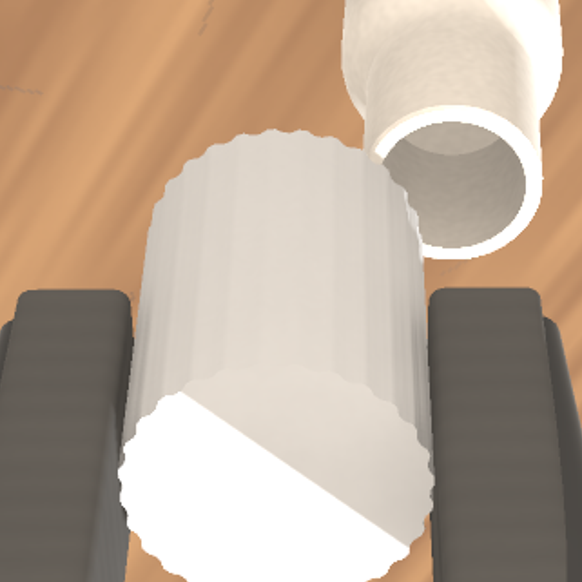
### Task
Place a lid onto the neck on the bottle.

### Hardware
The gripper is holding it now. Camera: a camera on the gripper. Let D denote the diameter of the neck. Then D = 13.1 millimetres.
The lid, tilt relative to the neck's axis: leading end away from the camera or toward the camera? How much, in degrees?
0°
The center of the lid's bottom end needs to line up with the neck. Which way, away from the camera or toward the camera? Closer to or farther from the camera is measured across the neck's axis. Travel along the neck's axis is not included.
toward
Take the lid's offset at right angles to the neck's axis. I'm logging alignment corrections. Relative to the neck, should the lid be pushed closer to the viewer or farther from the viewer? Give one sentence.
It should be pushed closer to the viewer.
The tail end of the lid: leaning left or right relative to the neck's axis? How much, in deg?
right, 2°
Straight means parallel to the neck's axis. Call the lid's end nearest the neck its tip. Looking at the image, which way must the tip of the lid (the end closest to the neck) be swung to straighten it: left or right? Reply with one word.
right
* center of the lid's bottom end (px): [285, 248]
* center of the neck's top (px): [451, 186]
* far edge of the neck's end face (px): [445, 261]
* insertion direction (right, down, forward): [0.02, -0.64, 0.77]
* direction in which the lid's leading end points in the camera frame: [-0.02, -0.64, 0.77]
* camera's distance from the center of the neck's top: 15.4 cm
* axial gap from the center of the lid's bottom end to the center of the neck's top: 0.21 cm
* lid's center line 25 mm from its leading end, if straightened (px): [261, 467]
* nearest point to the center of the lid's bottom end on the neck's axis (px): [451, 202]
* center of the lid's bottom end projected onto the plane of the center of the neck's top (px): [287, 232]
